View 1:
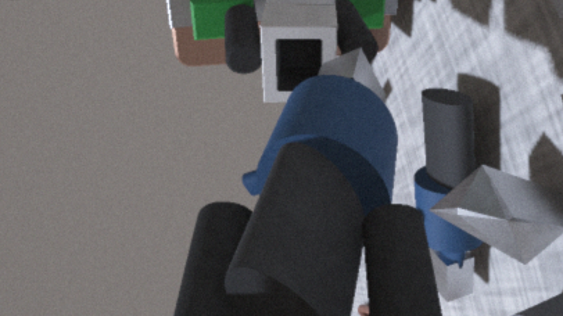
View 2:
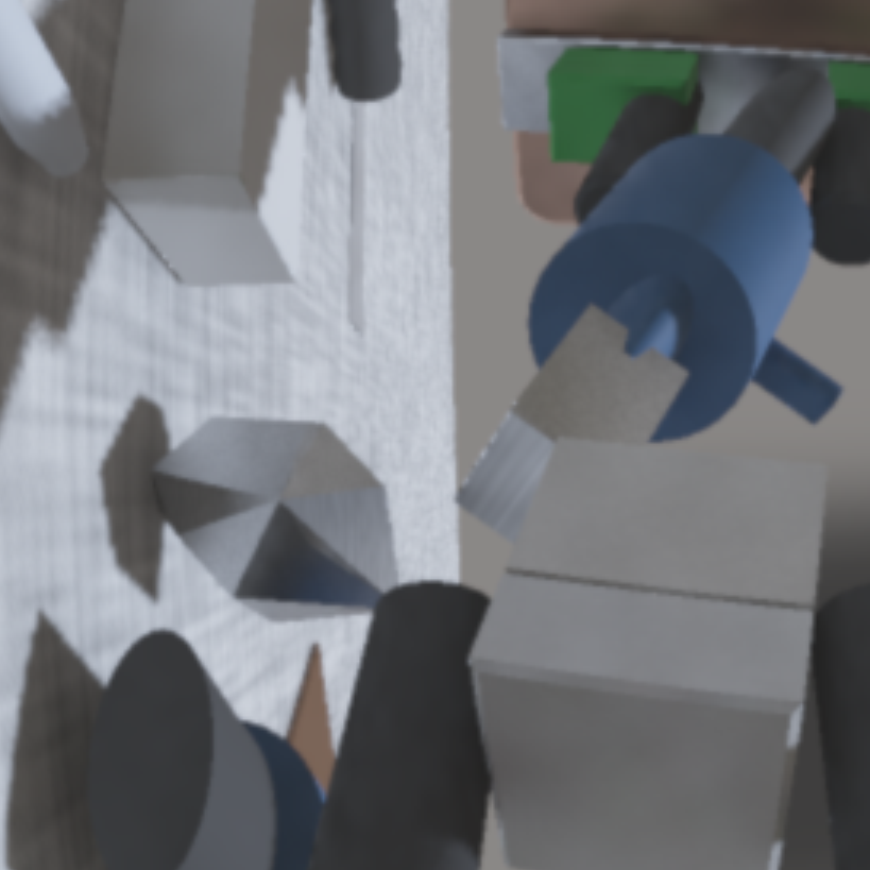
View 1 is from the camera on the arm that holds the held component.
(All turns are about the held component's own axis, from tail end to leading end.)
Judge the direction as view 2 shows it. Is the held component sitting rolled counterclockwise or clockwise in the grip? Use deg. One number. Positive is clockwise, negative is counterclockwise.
+30
